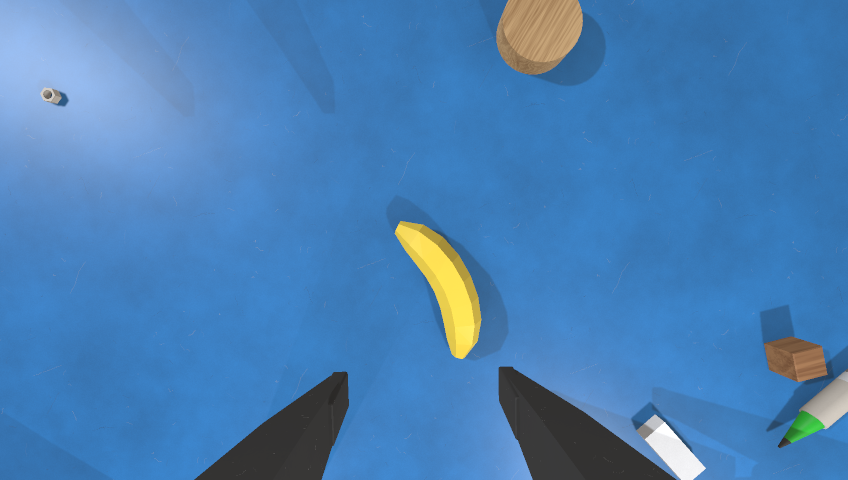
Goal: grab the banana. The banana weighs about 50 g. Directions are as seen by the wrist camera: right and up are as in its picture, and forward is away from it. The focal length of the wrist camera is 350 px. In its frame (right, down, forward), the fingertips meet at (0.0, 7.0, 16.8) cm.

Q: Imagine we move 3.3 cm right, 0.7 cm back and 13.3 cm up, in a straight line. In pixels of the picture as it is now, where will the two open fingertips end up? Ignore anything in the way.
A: (416, 106) and (572, 102)

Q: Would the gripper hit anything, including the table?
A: No.
